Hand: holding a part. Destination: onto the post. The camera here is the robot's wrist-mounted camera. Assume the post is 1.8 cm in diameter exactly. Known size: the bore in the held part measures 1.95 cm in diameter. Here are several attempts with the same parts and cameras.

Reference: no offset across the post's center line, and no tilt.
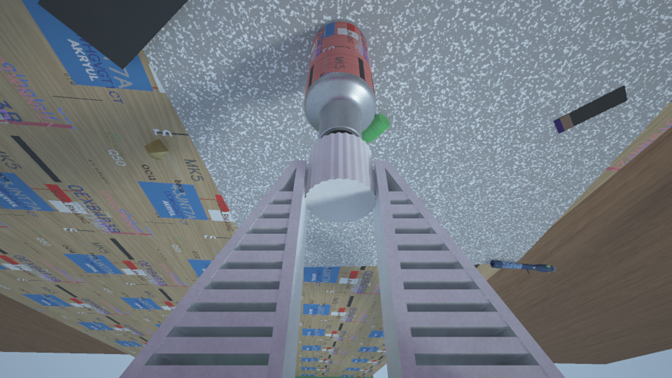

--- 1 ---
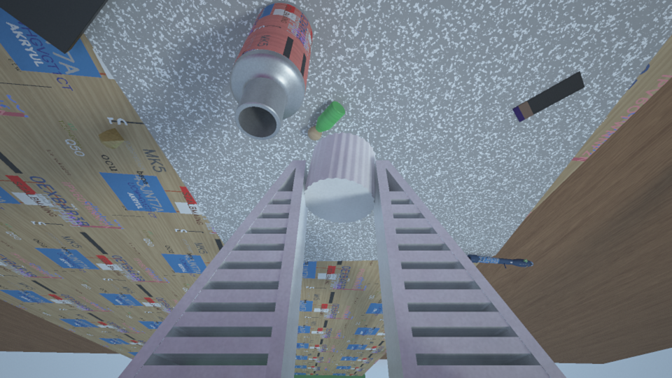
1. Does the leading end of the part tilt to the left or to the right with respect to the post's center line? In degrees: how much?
Right, 5.3°
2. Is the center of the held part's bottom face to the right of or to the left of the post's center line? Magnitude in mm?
Right, 34.9 mm
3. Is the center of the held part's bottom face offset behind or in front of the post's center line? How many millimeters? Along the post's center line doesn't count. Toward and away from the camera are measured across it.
Behind, 0.8 mm
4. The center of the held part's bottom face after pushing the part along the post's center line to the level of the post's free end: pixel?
(343, 138)

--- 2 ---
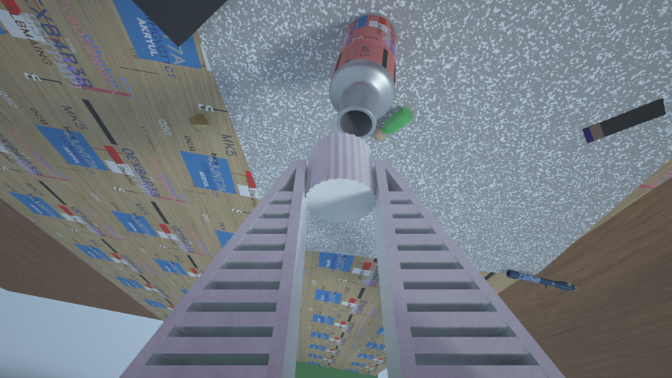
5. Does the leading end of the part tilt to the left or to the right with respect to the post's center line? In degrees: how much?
Left, 8.4°
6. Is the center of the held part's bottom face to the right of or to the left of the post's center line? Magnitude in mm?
Left, 3.7 mm
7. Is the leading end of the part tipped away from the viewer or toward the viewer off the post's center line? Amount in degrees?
Away, 1.4°
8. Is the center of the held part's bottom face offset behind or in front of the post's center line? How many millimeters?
In front, 2.0 mm
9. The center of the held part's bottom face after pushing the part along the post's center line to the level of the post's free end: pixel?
(348, 118)

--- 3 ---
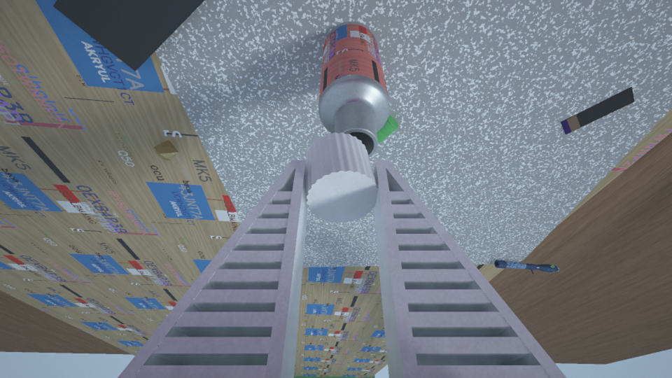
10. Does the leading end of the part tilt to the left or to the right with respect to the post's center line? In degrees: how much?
Left, 5.8°
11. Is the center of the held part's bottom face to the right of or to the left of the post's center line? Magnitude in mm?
Left, 7.9 mm
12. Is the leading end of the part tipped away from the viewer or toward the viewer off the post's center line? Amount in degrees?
Away, 6.9°
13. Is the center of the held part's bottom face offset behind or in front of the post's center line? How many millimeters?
In front, 0.7 mm
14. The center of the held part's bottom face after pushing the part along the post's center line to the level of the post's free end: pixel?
(336, 145)
